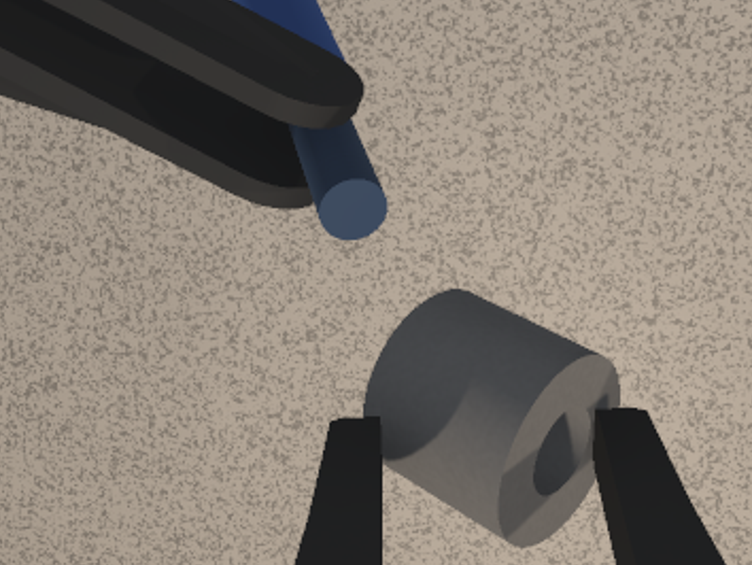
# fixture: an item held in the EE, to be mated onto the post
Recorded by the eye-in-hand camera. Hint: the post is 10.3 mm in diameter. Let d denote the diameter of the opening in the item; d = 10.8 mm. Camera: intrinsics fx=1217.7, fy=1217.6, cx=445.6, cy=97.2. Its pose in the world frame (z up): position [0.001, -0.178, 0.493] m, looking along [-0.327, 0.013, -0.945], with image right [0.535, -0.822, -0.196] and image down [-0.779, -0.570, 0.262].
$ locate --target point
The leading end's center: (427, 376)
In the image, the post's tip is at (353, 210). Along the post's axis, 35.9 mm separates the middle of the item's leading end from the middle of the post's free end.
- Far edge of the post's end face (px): (364, 237)
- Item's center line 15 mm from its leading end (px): (523, 429)
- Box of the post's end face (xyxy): [318, 179, 387, 240]
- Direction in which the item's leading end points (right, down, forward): [-0.75, -0.27, 0.60]
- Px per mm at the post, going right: 6.8
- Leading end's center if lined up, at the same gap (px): (408, 353)
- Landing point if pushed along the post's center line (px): (369, 230)
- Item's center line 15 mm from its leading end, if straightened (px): (459, 457)
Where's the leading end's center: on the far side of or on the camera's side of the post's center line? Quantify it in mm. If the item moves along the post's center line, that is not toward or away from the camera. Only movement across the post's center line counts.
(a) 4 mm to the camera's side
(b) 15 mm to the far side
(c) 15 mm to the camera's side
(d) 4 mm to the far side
d
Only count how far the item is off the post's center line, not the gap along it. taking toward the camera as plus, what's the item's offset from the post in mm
-4 mm
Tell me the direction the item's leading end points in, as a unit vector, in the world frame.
[-0.39, 0.78, -0.49]
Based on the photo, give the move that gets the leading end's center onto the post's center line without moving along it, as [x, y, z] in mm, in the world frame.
[2.1, 3.7, 1.6]
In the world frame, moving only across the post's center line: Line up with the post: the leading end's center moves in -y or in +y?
+y
